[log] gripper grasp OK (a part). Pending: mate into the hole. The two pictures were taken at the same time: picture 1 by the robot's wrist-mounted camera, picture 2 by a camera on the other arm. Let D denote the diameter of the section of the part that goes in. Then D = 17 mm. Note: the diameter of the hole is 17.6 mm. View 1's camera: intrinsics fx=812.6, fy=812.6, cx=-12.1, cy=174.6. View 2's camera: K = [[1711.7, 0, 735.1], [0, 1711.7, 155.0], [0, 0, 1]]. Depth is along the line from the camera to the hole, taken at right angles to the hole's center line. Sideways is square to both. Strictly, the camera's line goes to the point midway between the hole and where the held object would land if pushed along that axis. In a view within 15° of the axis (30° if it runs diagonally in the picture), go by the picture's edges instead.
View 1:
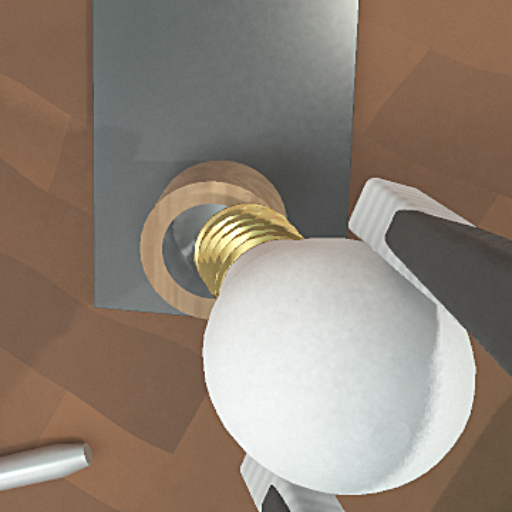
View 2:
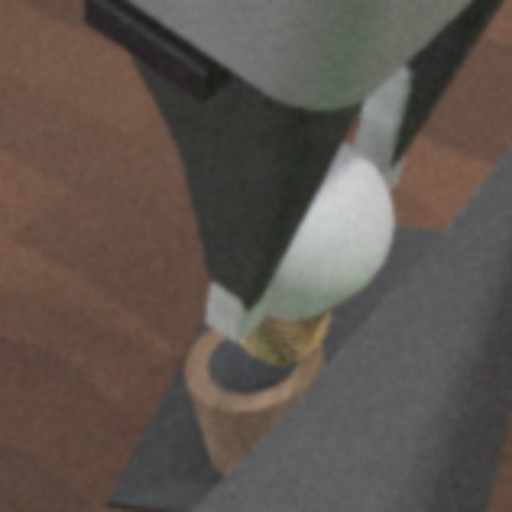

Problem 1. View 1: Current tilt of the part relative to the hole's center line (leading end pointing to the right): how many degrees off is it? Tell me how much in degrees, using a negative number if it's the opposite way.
-20.3
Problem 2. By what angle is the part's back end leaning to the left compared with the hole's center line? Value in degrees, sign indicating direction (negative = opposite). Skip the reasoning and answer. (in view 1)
-20.3
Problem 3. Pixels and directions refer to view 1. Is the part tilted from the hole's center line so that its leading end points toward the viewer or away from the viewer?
toward
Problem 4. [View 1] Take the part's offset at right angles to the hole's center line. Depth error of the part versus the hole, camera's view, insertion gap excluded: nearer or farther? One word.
nearer
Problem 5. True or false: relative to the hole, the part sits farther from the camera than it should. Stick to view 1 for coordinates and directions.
False
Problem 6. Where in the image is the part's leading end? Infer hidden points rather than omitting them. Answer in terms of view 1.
[242, 247]
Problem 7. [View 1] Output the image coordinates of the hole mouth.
[212, 251]
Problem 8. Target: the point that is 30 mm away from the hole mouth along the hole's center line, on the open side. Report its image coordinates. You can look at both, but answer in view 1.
[196, 308]
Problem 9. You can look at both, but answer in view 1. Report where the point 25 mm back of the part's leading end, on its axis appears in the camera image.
[297, 318]
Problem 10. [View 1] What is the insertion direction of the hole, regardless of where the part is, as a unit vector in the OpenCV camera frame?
[0.33, -0.18, 0.93]
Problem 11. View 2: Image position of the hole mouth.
[253, 359]
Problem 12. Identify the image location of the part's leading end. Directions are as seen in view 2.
[280, 327]
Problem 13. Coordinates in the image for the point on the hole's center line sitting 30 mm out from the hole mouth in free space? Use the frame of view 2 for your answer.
[223, 247]
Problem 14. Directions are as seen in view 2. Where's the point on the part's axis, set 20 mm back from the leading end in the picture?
[291, 271]
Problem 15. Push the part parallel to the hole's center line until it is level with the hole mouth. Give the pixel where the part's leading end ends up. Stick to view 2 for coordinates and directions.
[286, 351]
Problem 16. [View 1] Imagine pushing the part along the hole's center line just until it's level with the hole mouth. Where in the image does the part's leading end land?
[244, 237]
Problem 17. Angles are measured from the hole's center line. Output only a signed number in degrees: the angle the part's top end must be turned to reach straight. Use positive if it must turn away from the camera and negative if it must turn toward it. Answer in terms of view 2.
16.7
